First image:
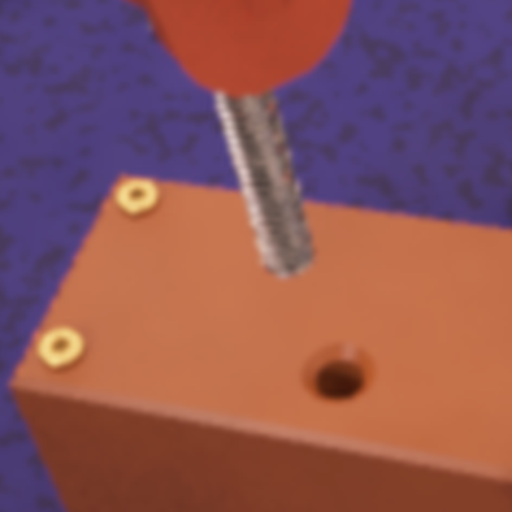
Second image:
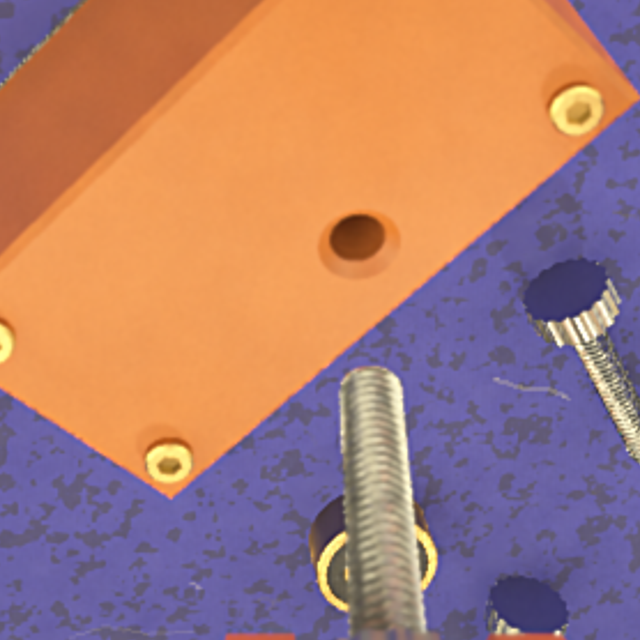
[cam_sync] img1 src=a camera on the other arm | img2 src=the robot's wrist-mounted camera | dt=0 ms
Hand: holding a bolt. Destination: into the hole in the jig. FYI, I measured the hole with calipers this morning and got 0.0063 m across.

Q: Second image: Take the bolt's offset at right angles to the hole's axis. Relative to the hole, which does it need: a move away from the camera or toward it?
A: toward
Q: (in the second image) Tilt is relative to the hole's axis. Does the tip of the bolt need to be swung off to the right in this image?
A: No.
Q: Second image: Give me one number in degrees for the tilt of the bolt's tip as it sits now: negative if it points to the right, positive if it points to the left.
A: -7°
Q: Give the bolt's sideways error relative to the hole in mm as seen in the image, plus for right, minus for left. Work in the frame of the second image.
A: -2.7 mm
